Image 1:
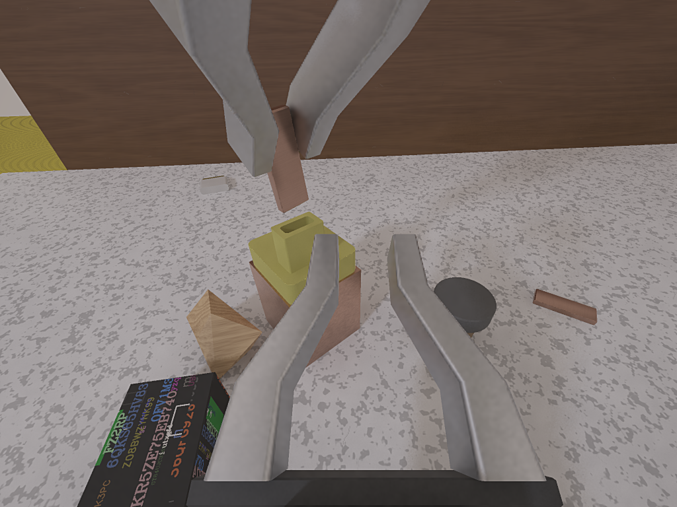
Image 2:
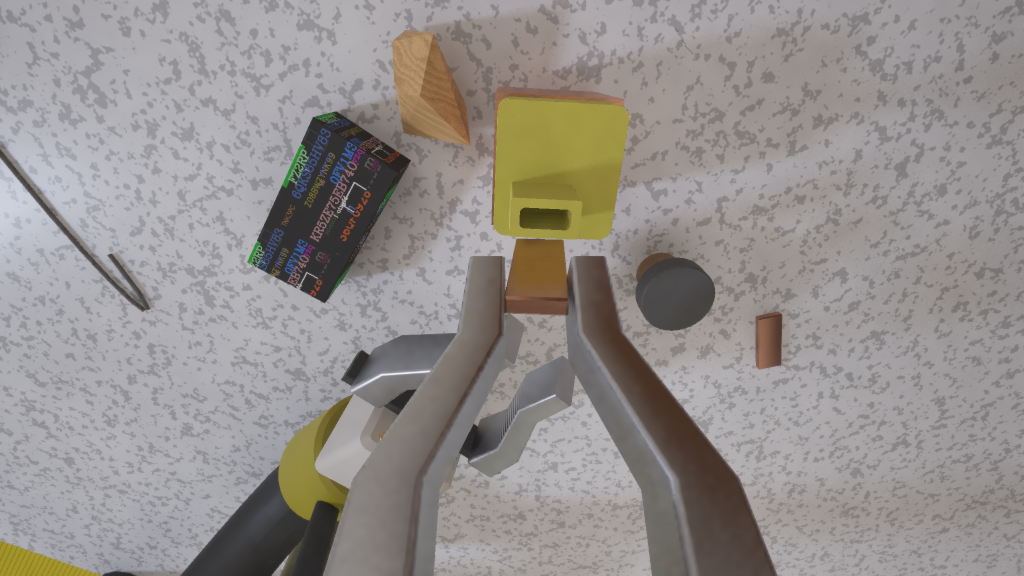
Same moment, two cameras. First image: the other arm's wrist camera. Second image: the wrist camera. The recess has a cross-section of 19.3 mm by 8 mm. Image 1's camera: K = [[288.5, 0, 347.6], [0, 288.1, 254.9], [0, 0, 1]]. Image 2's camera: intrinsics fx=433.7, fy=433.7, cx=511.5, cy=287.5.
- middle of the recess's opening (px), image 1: [297, 224]
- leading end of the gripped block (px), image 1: [294, 205]
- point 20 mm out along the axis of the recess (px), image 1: [292, 192]
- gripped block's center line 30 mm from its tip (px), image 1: [279, 147]
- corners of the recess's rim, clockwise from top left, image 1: [278, 227], [307, 215], [315, 221], [286, 234]
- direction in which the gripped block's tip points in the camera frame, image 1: [0.10, 0.74, 0.66]
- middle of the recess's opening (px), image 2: [545, 219]
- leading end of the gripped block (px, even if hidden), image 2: [539, 245]
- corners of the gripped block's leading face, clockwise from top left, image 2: [517, 239], [561, 240], [561, 251], [517, 250]
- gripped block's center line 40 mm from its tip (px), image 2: [536, 296]
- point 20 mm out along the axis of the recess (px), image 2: [550, 237]
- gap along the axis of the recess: 15.2 mm
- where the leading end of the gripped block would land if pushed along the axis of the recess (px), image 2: [537, 230]
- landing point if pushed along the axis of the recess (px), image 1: [297, 229]

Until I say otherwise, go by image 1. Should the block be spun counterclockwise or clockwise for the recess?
Clockwise

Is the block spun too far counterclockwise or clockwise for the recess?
Counterclockwise

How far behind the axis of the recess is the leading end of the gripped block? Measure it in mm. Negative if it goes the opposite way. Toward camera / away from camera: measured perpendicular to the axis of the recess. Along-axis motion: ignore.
-5.4

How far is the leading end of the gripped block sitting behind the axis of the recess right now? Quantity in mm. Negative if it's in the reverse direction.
-5.4

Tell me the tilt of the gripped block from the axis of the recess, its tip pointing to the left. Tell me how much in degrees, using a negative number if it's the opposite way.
-5
